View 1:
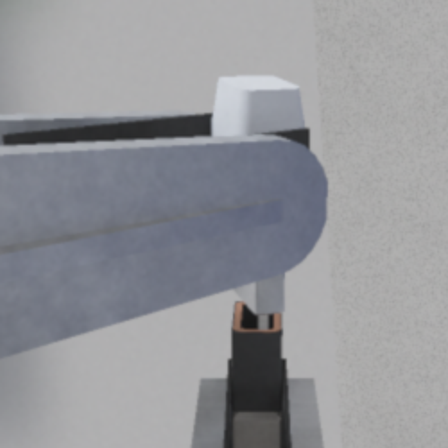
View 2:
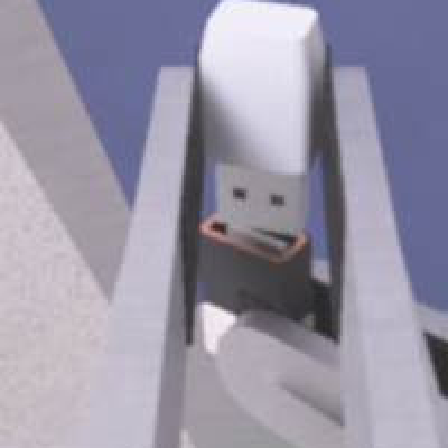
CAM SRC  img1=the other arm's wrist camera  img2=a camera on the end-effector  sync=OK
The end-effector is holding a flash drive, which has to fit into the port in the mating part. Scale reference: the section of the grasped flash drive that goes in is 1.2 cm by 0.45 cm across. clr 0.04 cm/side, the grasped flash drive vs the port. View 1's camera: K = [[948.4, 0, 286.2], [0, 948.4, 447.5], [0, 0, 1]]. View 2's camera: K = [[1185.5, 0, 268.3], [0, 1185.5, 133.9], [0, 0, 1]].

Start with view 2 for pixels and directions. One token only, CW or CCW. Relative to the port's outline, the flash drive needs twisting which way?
CW

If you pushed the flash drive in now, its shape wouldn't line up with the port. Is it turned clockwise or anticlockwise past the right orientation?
It's turned anticlockwise past it.

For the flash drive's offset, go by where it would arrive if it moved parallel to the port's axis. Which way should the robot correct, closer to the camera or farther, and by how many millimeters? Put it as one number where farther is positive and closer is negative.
+1.1 mm

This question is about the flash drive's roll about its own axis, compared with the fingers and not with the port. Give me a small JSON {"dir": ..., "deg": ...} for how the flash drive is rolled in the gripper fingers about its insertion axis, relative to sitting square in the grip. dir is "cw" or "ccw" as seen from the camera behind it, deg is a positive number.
{"dir": "cw", "deg": 16}

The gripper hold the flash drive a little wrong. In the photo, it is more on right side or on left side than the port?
Right side

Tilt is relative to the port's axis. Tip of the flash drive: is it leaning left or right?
Left.

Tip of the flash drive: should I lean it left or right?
Right.
